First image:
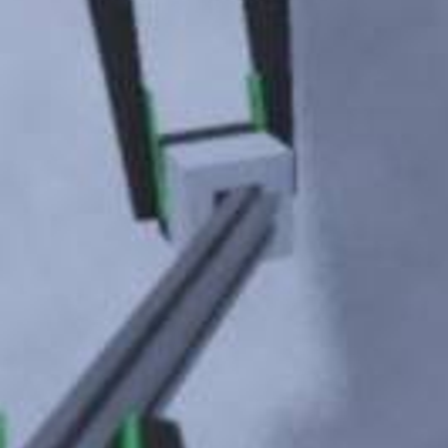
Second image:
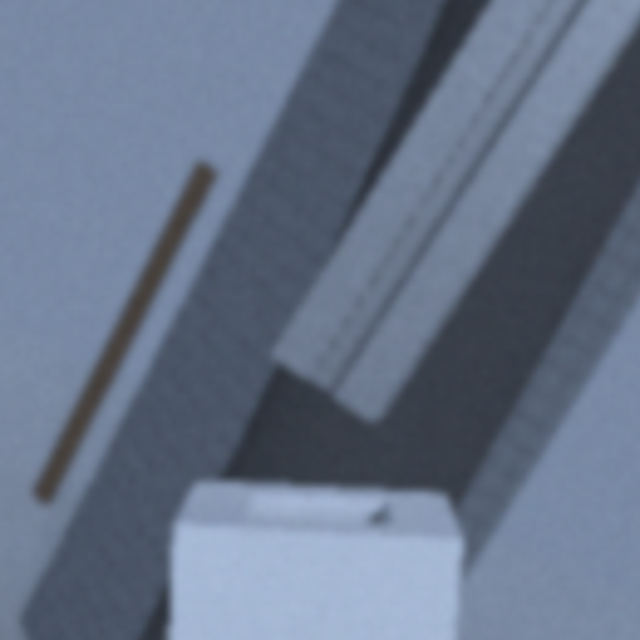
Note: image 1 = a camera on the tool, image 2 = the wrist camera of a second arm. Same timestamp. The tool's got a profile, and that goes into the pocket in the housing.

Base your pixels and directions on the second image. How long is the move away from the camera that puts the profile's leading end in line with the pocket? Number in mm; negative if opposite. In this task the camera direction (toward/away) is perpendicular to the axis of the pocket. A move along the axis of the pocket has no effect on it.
3

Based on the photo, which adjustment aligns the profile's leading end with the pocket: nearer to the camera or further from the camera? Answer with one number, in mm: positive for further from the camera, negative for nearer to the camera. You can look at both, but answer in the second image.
3

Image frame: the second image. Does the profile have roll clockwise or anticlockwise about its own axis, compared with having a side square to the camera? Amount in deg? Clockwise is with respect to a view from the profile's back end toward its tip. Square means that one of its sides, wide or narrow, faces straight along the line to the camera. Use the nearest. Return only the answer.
clockwise, 5 degrees

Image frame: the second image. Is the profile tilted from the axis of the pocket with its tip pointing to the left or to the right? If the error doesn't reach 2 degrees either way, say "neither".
left

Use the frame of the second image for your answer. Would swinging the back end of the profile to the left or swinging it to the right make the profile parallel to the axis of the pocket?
left

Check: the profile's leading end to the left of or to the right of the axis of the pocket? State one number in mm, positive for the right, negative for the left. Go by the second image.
0

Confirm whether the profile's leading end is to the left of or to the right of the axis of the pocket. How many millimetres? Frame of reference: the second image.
0 mm

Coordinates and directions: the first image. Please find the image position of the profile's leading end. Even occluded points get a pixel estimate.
x=254, y=213

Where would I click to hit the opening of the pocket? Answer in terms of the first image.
x=241, y=213

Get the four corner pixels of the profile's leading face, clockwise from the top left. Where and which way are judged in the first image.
x=233, y=187, x=280, y=193, x=275, y=239, x=229, y=232

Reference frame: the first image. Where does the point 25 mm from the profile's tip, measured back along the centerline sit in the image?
x=224, y=255

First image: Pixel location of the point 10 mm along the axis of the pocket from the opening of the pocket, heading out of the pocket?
x=254, y=226

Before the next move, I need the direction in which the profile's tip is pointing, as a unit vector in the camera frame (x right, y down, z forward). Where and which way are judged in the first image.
[0.38, -0.49, 0.78]

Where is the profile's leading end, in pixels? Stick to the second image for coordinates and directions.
x=327, y=388

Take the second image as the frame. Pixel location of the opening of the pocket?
x=319, y=508

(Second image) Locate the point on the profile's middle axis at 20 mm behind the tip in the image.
x=460, y=180

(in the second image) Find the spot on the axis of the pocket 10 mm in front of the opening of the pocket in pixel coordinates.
x=326, y=395

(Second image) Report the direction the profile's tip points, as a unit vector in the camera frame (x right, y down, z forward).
[-0.54, 0.80, 0.27]

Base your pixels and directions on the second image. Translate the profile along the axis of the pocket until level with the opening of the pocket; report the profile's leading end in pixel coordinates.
x=320, y=514

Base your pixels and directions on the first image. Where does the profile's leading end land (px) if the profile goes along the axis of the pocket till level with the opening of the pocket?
x=240, y=200
